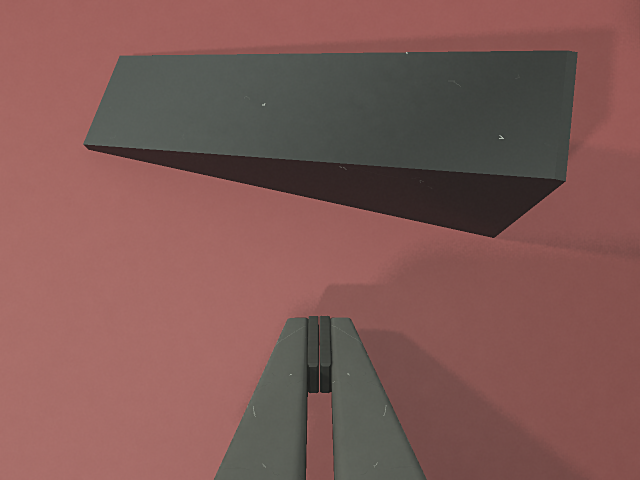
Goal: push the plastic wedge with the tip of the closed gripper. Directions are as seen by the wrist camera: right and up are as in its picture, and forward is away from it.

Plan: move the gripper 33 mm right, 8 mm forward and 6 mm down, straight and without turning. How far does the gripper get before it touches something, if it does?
About 12 mm
